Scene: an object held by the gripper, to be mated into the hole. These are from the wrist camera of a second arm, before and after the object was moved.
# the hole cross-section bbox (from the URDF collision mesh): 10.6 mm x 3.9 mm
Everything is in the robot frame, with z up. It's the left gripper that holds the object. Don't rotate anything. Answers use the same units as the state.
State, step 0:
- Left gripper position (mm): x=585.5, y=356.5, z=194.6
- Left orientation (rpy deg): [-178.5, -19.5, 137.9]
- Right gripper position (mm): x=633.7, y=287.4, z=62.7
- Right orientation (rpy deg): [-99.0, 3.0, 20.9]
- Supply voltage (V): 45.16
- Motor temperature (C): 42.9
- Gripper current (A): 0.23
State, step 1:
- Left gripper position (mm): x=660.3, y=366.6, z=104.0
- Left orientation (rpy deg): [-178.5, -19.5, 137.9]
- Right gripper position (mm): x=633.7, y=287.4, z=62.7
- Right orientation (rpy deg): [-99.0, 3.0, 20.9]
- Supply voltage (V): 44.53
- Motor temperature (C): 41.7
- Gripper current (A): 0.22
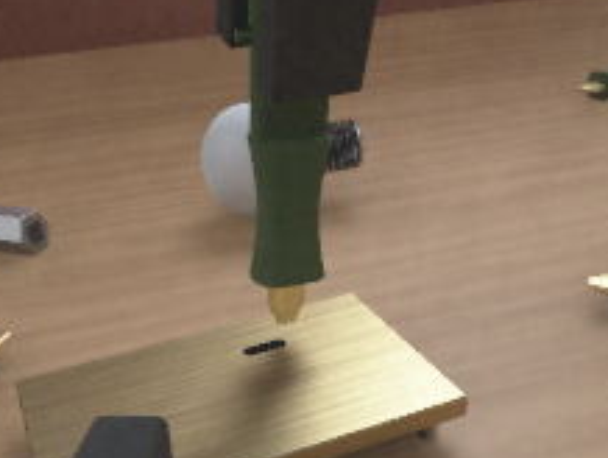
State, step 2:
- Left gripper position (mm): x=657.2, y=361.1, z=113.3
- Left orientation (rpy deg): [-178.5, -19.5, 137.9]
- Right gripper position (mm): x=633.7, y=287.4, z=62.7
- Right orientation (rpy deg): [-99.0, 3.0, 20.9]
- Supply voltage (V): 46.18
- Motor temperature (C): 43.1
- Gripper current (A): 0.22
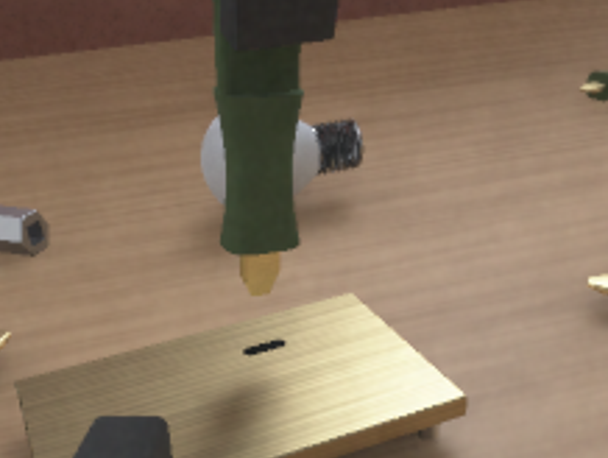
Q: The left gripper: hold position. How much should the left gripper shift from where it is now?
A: x=0.0, y=0.0, z=0.0
